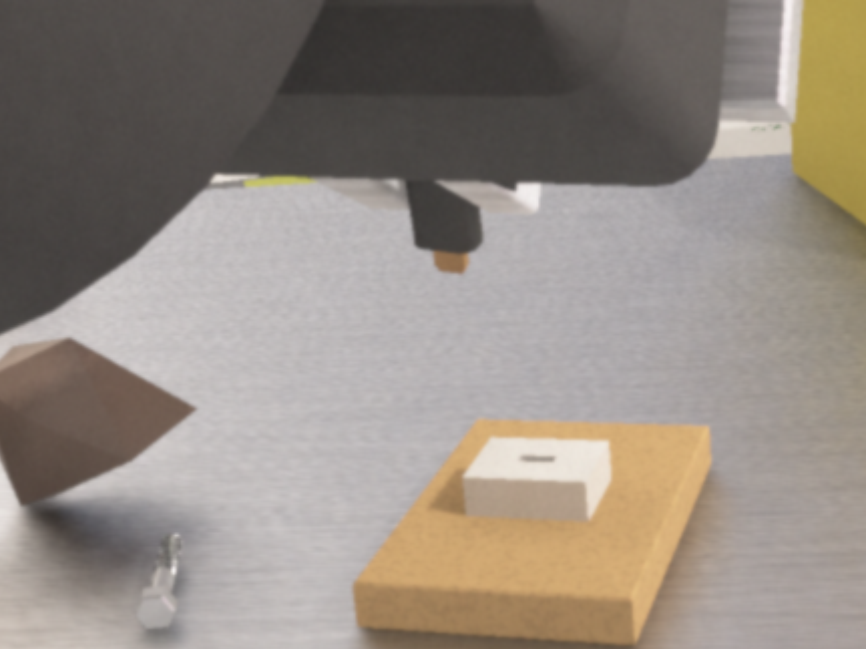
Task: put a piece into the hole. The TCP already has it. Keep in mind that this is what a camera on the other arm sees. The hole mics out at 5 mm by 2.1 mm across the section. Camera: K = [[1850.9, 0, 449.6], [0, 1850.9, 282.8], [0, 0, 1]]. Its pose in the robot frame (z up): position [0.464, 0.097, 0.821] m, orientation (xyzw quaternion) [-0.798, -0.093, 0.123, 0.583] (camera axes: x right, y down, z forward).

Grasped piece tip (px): [452, 270]
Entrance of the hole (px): [536, 458]
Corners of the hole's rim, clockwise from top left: [520, 455], [556, 456], [552, 462], [516, 461]
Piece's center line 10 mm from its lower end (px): [444, 205]
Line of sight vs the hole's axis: 67.6°
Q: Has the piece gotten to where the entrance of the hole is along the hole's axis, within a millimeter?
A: No
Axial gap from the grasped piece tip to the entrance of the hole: 26 mm
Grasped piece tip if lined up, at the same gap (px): [522, 275]
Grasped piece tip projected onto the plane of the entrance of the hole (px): [469, 450]
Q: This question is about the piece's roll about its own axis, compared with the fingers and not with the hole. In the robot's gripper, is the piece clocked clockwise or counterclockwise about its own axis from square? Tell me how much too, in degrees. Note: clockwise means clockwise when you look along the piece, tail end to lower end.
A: Unclear from this view: probably between 11.0° clockwise and 18.0° counterclockwise. I'd look again from closer, or from another side.
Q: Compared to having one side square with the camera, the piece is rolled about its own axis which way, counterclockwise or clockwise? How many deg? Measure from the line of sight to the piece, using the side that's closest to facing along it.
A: Can't tell exactly from this view: somewhere between 35.0° clockwise and 6.0° clockwise. I'd look again from closer, or from another side.
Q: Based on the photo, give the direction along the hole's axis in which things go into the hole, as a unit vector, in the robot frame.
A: [0.00, 0.00, -1.00]
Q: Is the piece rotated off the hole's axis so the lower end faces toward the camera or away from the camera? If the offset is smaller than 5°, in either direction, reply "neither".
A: Away
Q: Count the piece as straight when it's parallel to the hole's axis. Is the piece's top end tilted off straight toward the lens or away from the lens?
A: Toward the lens, 15.3 degrees.
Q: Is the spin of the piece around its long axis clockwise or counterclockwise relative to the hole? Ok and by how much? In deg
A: Can't tell exactly from this view: probably between 20.0° clockwise and 9.0° counterclockwise. A closer look or another angle would help.
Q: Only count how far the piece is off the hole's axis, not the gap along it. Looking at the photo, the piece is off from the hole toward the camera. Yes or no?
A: No
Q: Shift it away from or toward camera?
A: Toward
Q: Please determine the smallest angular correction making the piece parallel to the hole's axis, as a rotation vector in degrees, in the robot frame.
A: [-15, -3, 0]
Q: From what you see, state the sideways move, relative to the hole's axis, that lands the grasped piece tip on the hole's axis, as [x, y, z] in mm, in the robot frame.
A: [10.0, -1.9, 0.0]
